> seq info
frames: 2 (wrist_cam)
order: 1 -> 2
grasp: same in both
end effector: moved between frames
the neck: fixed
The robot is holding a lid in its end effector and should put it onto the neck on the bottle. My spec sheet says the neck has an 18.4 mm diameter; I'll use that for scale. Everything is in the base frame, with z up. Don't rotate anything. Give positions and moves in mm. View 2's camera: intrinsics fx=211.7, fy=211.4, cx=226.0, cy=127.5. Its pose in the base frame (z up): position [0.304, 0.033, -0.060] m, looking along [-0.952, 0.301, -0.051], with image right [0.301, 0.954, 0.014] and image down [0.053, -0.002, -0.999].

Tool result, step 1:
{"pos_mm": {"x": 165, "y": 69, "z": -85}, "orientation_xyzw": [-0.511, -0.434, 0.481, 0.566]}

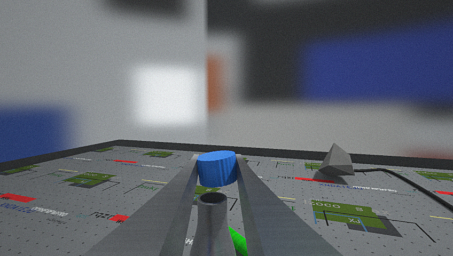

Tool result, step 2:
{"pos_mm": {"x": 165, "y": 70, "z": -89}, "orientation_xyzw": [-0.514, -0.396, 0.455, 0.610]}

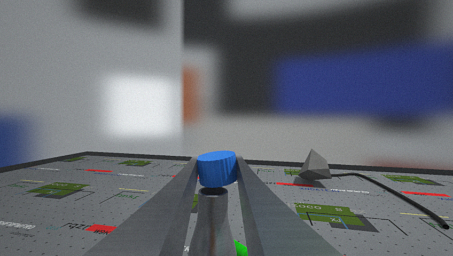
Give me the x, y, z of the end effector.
{"x": 165, "y": 70, "z": -89}
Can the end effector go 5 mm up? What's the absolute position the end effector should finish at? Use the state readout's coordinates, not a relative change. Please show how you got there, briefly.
Now at {"x": 165, "y": 70, "z": -89}
Move by {"x": 0, "y": 0, "z": 5}
x: 165 + 0 = 165
y: 70 + 0 = 70
z: -89 + 5 = -84
Answer: {"x": 165, "y": 70, "z": -84}
